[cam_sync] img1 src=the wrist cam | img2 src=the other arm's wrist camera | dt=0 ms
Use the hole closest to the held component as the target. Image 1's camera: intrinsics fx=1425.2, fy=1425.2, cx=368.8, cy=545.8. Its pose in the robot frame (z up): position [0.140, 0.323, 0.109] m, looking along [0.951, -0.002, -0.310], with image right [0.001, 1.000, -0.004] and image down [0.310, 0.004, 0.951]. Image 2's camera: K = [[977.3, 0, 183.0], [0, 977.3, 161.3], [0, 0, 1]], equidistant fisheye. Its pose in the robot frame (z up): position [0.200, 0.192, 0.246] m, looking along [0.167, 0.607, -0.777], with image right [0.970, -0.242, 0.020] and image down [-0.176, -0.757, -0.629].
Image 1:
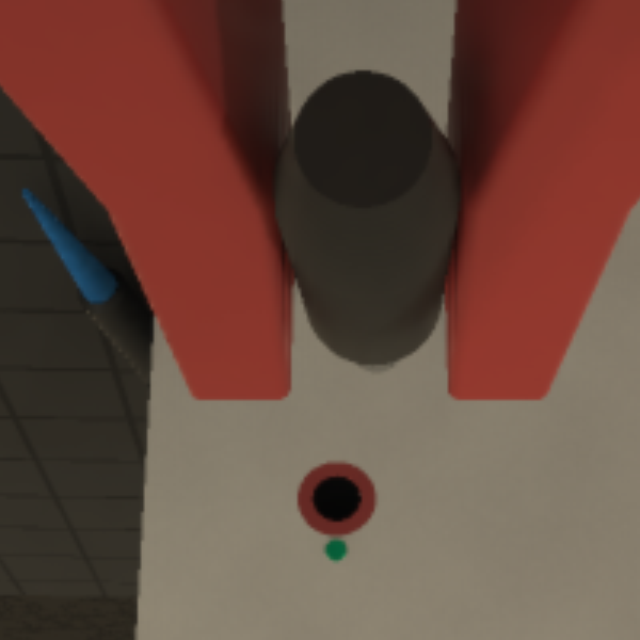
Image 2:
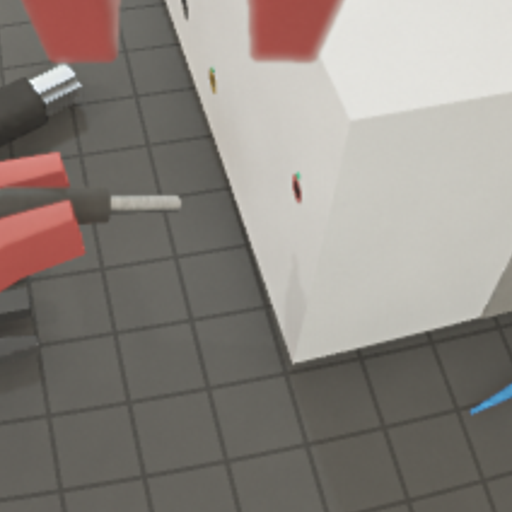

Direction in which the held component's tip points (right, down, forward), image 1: [0.02, 0.03, 1.00]
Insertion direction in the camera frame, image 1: [0.00, 0.31, 0.95]
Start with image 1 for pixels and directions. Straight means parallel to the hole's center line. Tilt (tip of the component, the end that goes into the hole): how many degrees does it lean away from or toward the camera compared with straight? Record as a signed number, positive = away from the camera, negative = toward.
16°
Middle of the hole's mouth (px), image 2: (296, 189)
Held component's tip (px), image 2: (178, 203)
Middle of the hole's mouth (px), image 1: (336, 498)
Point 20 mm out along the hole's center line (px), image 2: (215, 204)
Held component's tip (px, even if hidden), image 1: (376, 346)
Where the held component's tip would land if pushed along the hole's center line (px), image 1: (375, 480)
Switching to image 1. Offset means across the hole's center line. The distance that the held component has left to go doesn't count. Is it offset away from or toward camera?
Away
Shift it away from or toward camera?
Toward
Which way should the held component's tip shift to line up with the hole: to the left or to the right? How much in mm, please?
Left, 3.6 mm
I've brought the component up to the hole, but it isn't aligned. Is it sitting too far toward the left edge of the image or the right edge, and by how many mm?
The right edge, 3.6 mm
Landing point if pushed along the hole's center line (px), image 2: (291, 182)
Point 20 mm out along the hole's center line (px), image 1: (331, 411)
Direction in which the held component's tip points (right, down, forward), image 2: [0.92, 0.00, 0.39]
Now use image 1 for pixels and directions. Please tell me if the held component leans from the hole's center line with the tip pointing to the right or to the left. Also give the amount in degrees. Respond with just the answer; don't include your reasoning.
Right, 1°
